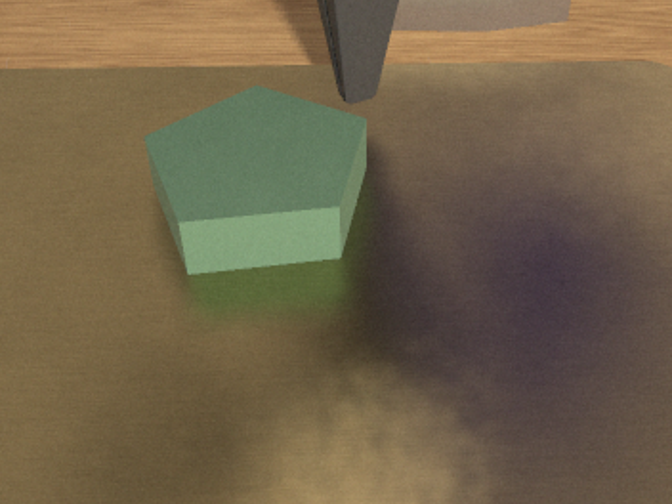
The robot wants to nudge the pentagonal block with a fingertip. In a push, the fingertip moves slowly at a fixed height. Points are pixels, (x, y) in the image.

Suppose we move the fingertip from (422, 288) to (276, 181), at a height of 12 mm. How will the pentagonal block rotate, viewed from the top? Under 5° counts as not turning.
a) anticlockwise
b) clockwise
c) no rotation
c
